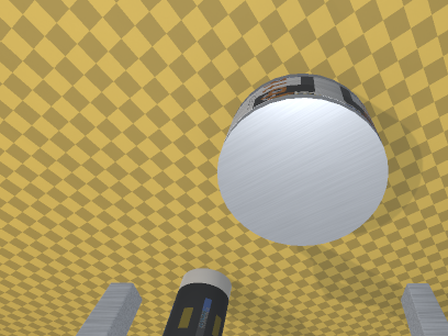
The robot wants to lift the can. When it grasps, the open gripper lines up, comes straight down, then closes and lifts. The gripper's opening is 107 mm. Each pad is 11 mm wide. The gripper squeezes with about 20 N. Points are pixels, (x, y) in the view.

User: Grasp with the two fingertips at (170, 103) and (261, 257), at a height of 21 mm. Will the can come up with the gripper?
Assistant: No.
